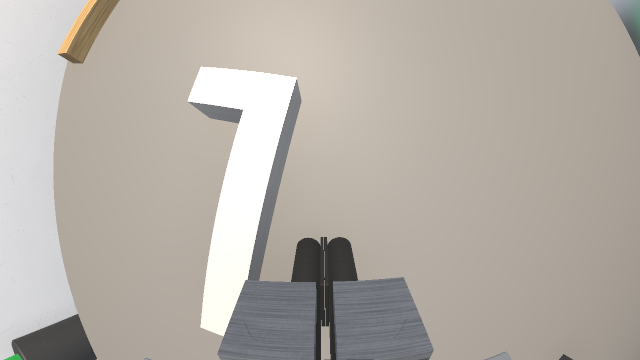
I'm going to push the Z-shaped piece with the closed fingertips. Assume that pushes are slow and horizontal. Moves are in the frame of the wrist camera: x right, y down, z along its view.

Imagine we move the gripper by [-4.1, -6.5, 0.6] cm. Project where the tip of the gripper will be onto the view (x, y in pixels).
[235, 111]

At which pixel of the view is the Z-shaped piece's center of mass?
[248, 209]

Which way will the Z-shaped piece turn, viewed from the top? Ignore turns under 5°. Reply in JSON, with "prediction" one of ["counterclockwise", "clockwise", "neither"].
{"prediction": "counterclockwise"}

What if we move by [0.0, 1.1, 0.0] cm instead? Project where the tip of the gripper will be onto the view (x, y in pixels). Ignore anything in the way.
[324, 280]
